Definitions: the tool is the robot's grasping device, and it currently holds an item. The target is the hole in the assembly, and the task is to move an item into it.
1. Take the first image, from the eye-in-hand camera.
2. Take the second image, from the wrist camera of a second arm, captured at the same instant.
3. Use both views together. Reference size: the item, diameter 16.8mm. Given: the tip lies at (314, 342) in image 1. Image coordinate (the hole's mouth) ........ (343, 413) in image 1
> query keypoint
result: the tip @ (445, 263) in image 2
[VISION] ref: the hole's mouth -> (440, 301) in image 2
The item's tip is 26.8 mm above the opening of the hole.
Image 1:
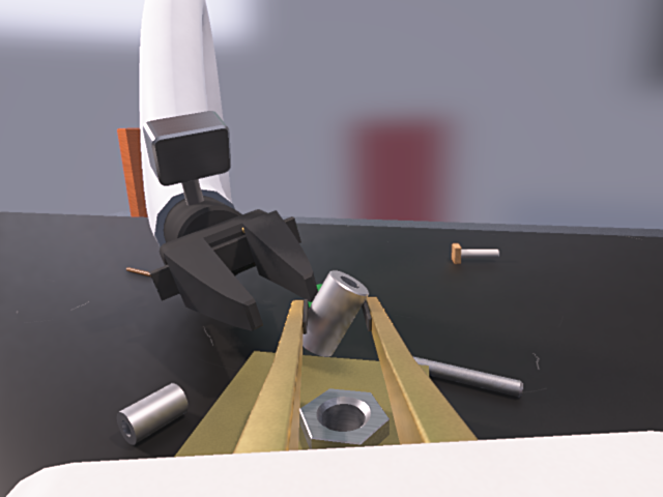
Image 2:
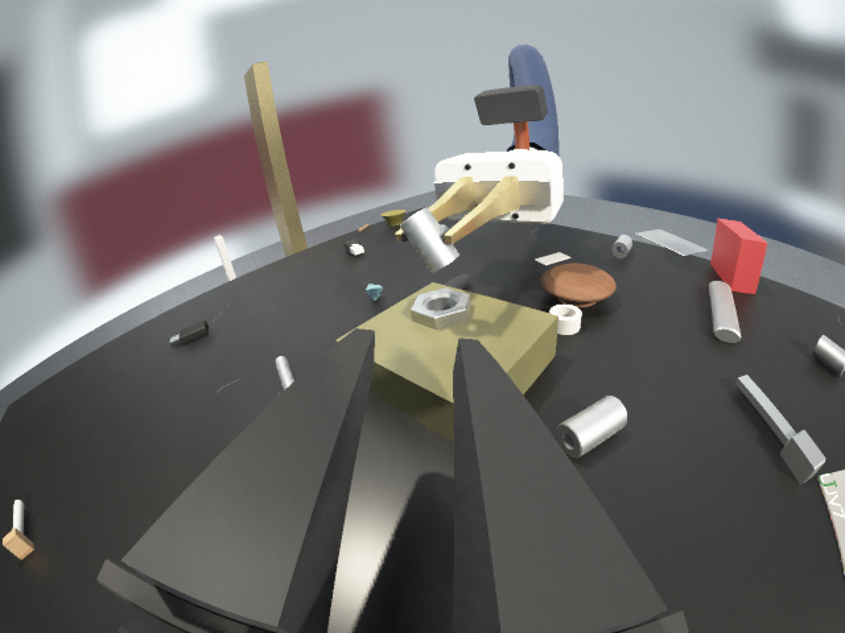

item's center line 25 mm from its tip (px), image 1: (345, 289)
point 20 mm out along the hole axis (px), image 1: (342, 367)
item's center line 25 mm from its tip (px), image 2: (417, 222)
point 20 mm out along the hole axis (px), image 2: (436, 268)
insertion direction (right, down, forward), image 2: [0.14, 0.86, 0.49]
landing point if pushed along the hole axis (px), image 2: (451, 310)
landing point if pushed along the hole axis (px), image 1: (317, 402)
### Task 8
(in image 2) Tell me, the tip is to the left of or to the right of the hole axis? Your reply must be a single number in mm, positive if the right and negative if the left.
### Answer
5
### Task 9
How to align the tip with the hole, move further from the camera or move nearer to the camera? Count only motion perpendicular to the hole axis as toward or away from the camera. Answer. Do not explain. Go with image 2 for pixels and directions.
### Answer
further
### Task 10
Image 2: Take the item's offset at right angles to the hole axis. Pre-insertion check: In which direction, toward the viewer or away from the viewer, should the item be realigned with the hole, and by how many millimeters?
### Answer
Away from the viewer, 12 mm
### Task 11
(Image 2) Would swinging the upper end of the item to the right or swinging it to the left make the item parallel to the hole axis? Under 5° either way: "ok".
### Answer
right
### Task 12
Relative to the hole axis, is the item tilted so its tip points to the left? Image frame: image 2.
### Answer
no
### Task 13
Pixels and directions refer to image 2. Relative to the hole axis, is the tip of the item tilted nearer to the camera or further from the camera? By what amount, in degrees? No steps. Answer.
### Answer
nearer, 16°
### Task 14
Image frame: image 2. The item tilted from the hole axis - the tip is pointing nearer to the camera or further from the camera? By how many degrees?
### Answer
nearer, 16°
